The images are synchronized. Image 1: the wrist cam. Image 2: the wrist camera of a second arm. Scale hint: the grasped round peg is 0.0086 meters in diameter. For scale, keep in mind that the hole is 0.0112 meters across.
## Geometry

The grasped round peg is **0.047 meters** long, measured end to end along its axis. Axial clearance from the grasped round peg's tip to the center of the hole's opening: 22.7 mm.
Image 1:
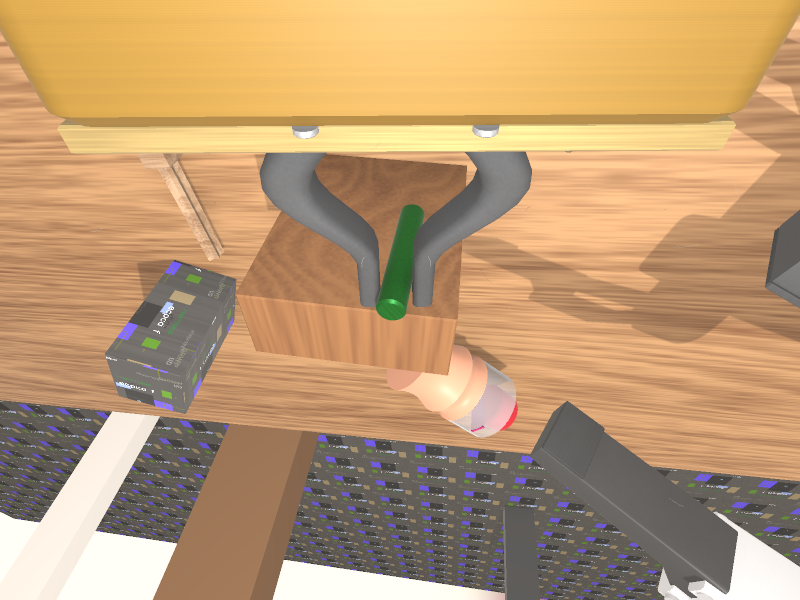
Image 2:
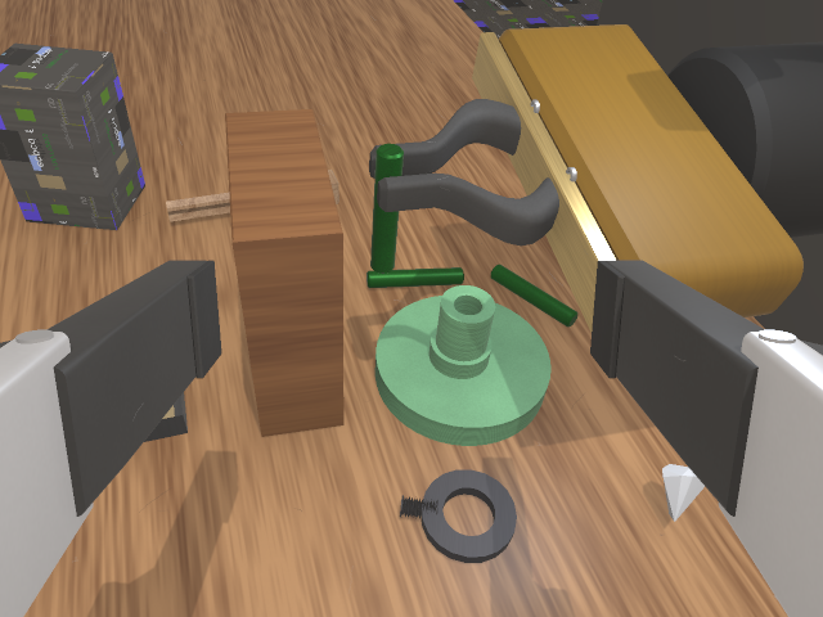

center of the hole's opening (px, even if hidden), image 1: (426, 86)
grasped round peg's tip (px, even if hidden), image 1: (412, 213)
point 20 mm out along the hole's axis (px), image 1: (420, 112)
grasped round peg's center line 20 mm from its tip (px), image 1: (404, 249)
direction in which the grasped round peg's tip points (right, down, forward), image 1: [0.16, -0.70, 0.70]
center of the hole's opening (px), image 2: (468, 303)
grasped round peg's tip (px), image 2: (382, 267)
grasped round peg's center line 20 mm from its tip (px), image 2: (385, 221)
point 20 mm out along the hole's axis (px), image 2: (475, 264)
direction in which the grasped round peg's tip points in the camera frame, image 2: [-0.07, 0.73, 0.68]
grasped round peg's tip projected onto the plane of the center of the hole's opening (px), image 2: (380, 312)
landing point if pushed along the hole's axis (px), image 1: (419, 178)
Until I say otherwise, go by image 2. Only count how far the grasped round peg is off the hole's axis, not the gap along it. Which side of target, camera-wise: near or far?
Near.
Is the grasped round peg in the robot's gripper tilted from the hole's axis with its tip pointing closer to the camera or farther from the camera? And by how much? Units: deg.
1 degree closer
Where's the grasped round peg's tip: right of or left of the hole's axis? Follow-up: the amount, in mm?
33 mm left
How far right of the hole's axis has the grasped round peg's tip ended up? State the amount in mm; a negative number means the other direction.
-33
